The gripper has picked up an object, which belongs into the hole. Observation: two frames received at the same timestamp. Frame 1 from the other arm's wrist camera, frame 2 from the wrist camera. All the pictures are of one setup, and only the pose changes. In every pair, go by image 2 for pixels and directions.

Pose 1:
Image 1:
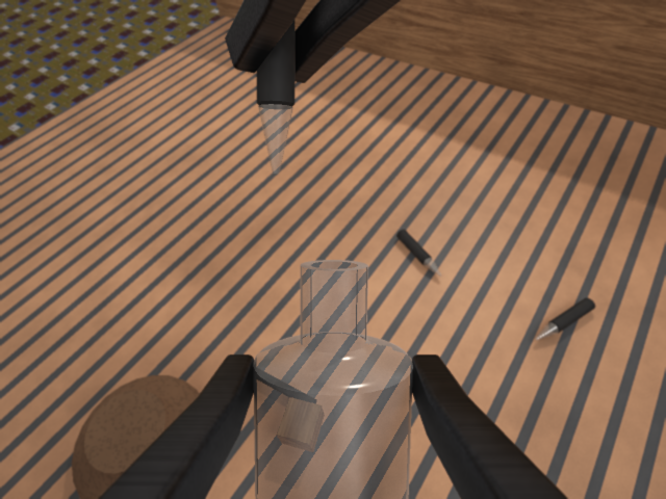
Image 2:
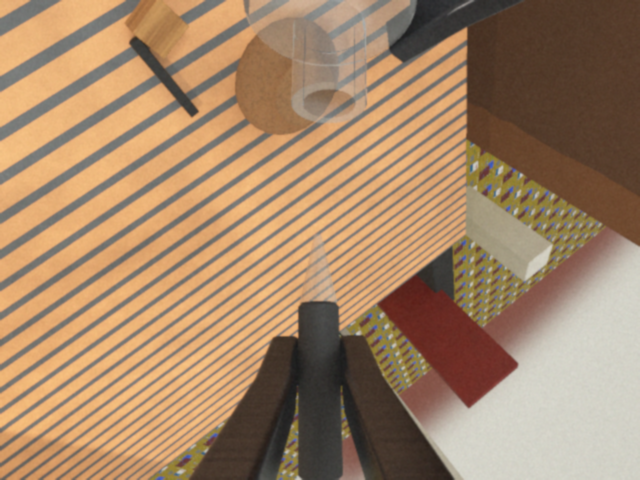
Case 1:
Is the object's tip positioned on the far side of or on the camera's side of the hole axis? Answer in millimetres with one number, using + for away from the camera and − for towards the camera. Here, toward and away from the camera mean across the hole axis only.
31
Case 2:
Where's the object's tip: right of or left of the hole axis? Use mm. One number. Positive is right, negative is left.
-3
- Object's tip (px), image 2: (317, 234)
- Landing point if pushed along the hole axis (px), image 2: (318, 156)

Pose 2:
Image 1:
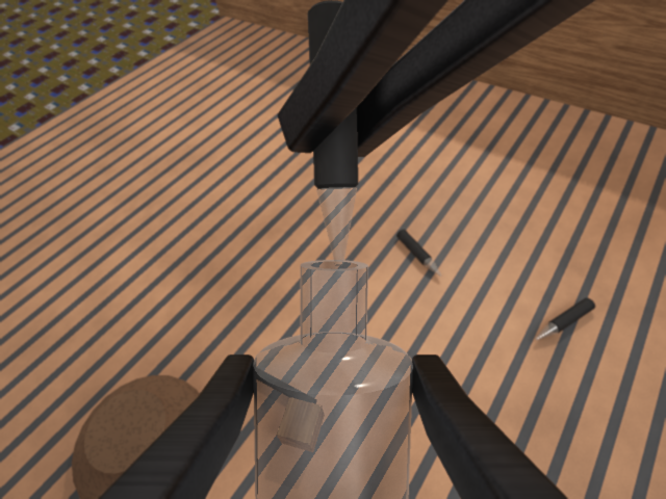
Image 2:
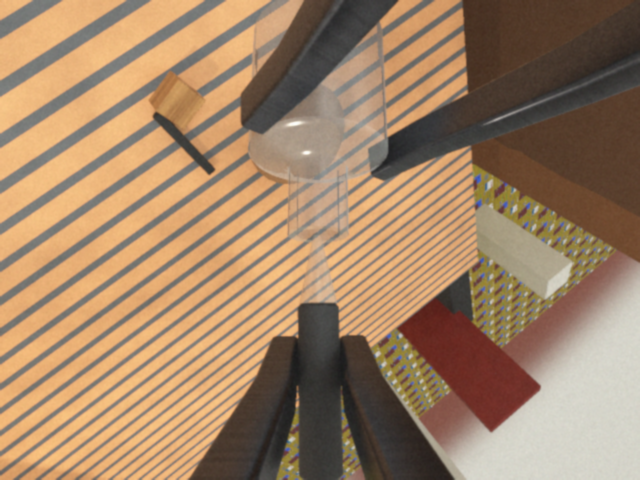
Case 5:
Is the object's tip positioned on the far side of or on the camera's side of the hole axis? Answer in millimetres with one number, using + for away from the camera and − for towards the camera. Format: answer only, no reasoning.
-2
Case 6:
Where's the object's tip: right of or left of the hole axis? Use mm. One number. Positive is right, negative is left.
0
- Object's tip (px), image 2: (317, 234)
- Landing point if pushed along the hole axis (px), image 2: (317, 233)
